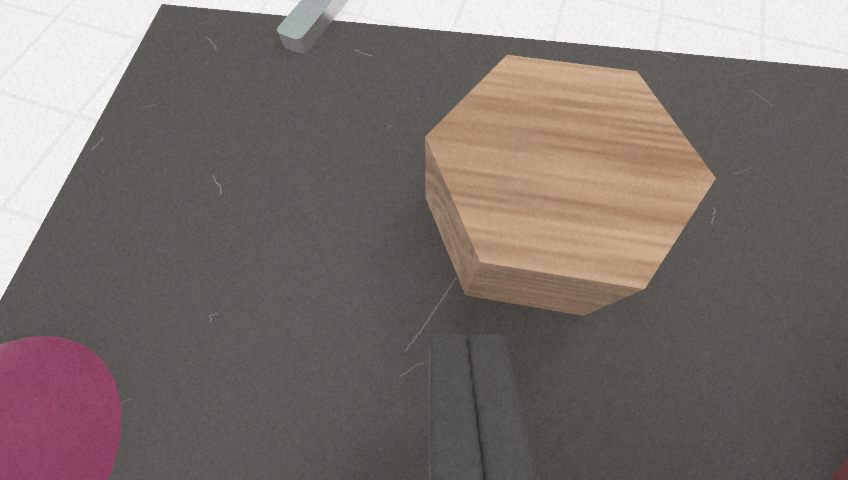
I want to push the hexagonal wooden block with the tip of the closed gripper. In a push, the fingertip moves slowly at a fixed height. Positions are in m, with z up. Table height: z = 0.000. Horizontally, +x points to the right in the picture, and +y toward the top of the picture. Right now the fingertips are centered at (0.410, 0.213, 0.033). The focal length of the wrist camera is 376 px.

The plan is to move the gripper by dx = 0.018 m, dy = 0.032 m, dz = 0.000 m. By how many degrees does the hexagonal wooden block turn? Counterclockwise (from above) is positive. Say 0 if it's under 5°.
0

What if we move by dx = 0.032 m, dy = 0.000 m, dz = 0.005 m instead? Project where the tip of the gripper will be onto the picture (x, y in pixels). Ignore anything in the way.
(597, 349)

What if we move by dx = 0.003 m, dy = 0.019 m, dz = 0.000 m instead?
(474, 278)

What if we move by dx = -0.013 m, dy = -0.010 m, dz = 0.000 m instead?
(414, 394)

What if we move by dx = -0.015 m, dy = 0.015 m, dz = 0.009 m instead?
(405, 284)

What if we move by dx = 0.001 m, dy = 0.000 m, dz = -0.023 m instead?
(459, 357)

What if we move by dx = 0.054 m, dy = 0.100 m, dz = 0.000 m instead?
(608, 55)
